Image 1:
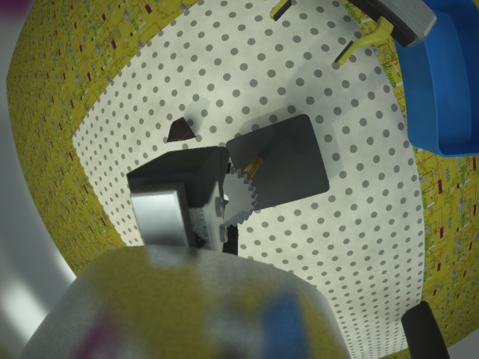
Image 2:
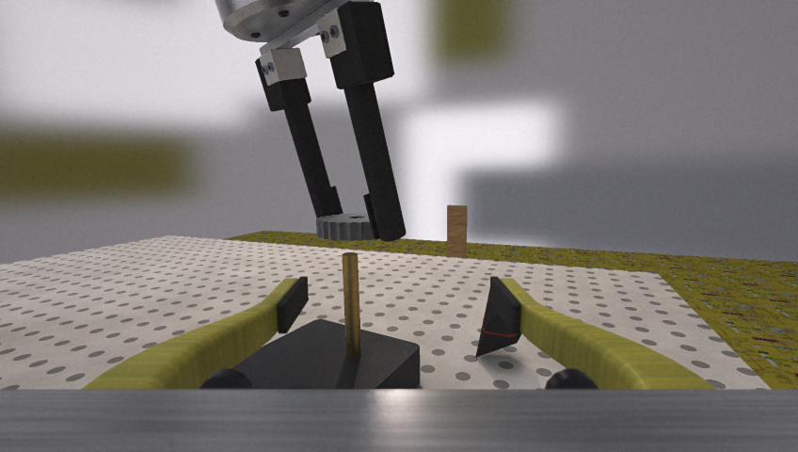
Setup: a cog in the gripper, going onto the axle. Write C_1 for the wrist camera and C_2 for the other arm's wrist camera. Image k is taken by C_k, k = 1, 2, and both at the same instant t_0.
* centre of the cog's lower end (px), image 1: [226, 194]
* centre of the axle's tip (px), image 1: [245, 176]
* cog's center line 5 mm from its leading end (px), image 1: [224, 196]
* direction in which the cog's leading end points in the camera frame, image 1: [0.26, -0.31, 0.92]
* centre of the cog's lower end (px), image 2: [357, 233]
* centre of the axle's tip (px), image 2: [349, 254]
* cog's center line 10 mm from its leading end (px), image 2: [356, 218]
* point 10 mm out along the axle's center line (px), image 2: [349, 237]
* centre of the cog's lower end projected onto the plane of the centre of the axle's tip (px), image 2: [357, 247]
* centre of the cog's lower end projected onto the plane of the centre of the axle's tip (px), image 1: [230, 190]
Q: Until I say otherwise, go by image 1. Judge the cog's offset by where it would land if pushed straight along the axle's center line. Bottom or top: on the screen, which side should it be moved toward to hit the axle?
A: top
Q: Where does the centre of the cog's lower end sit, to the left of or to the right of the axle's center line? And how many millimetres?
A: left, 13.8 mm
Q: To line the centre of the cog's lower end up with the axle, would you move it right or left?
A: right
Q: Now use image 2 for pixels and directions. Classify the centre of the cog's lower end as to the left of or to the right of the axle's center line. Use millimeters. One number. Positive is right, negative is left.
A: 5.1
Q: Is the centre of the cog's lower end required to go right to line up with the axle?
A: no
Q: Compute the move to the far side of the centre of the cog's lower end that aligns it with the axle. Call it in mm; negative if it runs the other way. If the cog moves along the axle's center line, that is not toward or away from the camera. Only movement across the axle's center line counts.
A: -18.9
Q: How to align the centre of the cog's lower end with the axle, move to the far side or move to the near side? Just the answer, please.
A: near side
